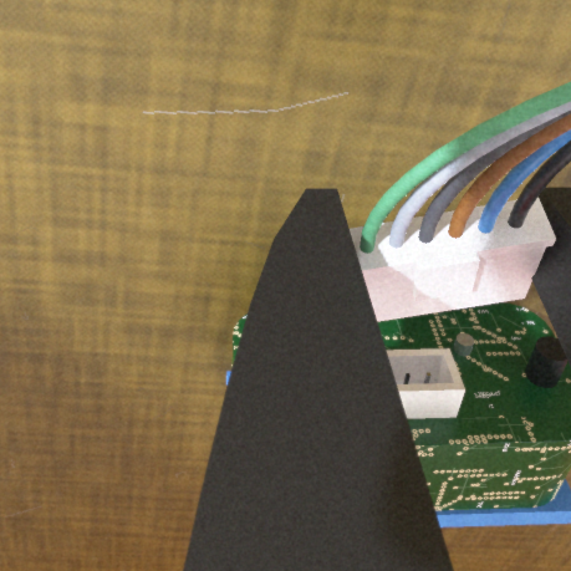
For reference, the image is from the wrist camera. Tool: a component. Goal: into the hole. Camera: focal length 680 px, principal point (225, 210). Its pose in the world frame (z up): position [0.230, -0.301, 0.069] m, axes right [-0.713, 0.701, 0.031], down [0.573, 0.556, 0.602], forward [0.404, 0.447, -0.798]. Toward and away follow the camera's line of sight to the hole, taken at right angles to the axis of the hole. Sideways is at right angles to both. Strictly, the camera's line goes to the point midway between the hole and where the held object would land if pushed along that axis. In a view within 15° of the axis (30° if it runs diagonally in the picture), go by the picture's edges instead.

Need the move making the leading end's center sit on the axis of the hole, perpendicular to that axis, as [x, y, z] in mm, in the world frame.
[2.4, -2.4, -7.6]
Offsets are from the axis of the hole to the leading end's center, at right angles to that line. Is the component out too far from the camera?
No
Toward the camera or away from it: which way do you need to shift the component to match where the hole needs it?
Away
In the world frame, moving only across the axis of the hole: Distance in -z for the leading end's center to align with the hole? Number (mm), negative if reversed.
7.6
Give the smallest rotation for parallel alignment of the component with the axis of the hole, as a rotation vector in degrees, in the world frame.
[13, -13, -11]
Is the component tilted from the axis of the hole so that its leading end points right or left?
right
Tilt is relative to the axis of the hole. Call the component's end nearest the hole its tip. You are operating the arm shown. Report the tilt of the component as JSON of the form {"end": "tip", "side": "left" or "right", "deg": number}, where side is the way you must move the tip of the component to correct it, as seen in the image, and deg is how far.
{"end": "tip", "side": "left", "deg": 3}
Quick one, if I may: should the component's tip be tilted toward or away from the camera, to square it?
Toward
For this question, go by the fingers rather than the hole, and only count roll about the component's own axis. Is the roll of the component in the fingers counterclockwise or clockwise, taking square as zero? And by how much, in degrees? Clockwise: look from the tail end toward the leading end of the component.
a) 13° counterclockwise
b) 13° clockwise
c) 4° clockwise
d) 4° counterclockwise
d
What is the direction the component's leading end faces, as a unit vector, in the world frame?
[0.51, 0.79, -0.32]
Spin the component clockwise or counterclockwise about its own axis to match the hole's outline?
clockwise
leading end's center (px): (431, 294)
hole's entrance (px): (378, 370)
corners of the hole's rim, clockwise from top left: (304, 358), (443, 355), (454, 383), (309, 386)
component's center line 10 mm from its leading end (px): (435, 266)
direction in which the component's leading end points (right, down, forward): [0.18, 0.54, 0.82]
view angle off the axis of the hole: 41°
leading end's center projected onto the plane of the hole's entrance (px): (404, 401)
